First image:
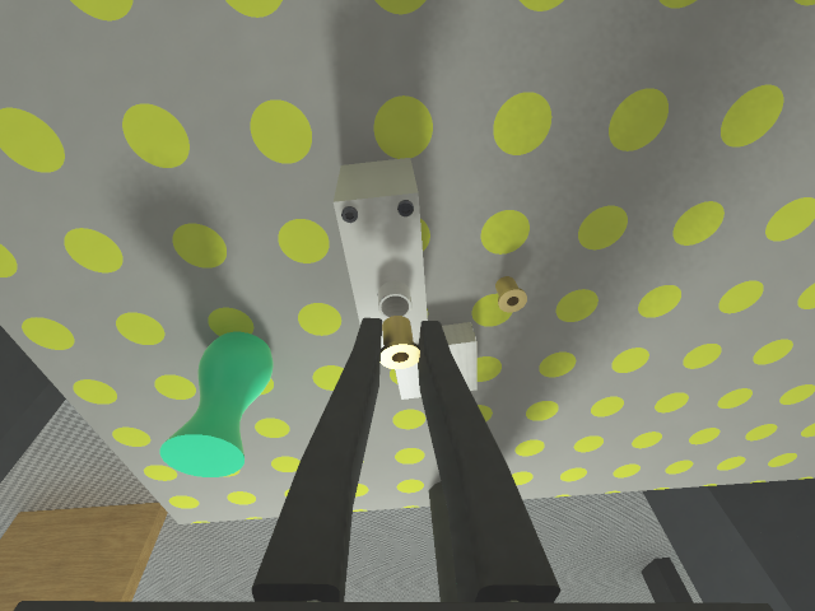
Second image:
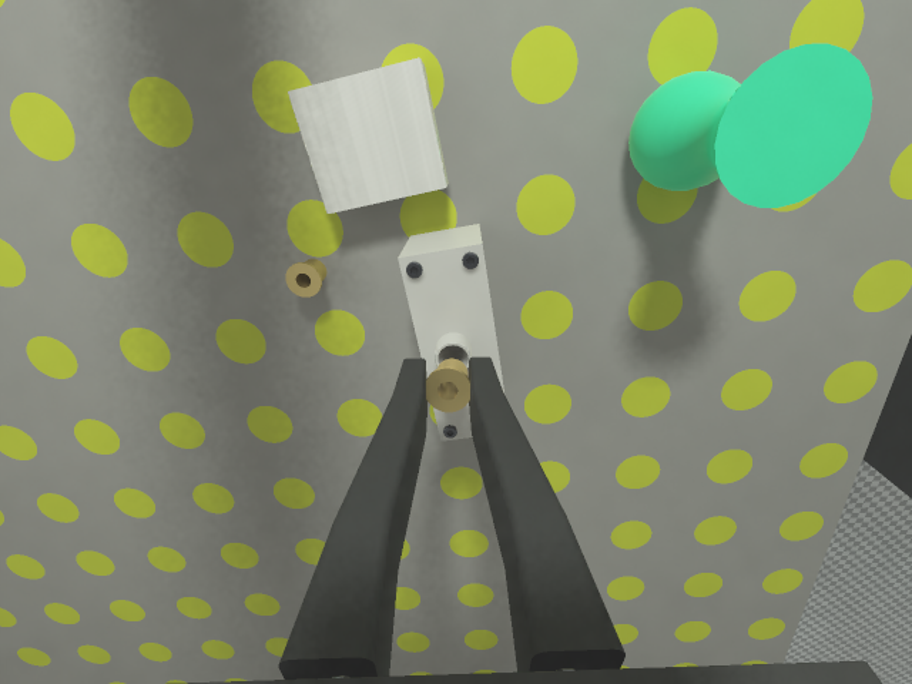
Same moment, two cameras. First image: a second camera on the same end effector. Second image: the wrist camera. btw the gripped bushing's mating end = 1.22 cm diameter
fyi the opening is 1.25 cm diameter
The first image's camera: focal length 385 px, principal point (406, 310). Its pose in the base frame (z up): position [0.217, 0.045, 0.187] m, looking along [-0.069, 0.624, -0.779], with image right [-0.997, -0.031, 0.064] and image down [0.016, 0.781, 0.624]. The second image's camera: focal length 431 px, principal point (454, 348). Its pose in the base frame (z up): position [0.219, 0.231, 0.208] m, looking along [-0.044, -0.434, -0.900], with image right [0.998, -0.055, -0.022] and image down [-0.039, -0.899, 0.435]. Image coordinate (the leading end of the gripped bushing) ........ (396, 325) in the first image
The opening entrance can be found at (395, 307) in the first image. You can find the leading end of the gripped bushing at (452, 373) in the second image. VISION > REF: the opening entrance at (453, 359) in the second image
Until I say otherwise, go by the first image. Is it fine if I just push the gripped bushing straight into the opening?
Not yet. Swing the gripped bushing's rear end 2.5° left and 8.6° toward the camera, pivoting on its leading end. Then guide it straight in.
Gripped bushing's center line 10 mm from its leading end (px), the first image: (398, 344)
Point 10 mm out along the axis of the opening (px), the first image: (396, 321)
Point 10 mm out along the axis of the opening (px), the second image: (452, 370)
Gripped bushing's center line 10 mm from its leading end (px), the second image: (449, 383)
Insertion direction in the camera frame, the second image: [0.02, -0.44, 0.90]
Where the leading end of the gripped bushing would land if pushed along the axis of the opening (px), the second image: (453, 358)
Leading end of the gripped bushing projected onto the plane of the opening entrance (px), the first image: (395, 307)
